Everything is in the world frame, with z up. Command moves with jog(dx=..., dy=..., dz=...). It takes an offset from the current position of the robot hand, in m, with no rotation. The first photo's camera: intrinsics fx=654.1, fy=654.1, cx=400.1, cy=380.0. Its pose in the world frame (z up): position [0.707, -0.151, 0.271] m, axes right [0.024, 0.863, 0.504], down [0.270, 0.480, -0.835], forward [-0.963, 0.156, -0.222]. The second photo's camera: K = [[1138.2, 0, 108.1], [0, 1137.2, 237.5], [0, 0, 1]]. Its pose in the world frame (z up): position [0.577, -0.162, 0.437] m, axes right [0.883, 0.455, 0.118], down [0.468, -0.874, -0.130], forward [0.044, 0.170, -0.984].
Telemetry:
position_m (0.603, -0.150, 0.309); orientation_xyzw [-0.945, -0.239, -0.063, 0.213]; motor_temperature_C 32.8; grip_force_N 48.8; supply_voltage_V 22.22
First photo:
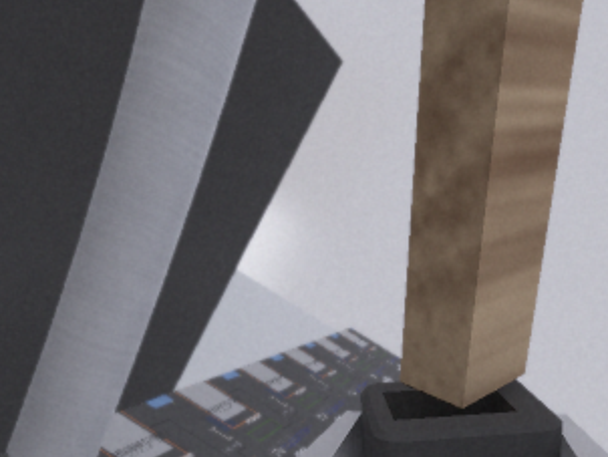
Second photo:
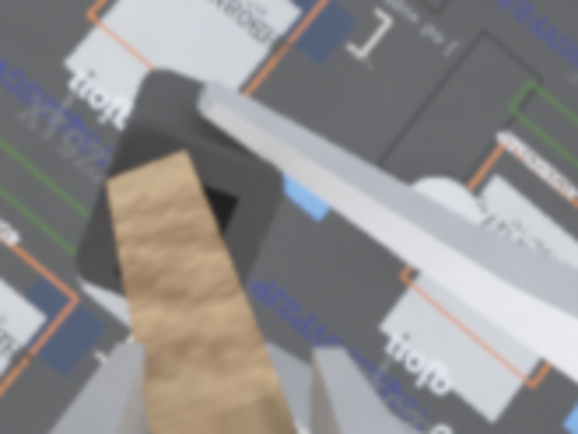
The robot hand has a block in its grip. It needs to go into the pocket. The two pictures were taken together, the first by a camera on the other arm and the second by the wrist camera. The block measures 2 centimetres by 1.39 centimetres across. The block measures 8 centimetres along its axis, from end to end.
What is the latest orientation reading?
[-0.945, -0.239, -0.063, 0.213]

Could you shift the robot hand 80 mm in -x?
jog(dx=-0.080, dy=0.000, dz=0.000)
